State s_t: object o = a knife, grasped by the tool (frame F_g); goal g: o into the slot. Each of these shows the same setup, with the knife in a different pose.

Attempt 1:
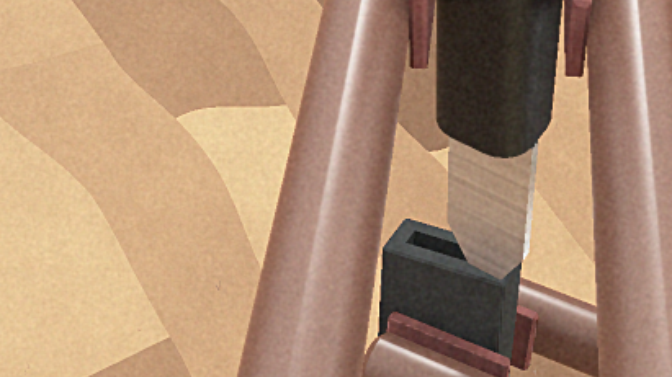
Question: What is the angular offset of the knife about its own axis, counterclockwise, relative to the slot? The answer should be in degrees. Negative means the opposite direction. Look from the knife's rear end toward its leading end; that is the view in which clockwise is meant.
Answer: -9.9
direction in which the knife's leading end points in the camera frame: [-0.01, 0.78, 0.63]

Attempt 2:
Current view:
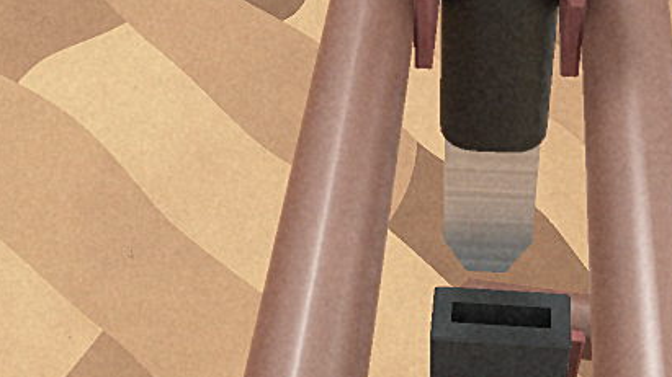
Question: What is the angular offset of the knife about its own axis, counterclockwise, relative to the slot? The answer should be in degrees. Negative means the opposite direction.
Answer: 1.0
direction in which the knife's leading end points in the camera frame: [-0.01, 0.78, 0.63]

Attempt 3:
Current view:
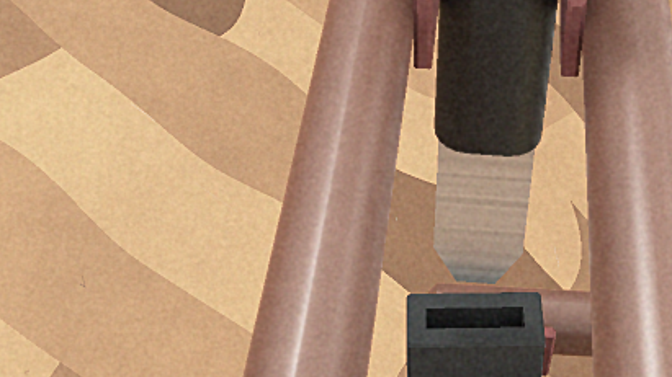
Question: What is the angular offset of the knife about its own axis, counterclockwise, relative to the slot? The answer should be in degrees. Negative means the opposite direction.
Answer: -5.1
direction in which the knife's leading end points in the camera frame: [-0.04, 0.80, 0.60]
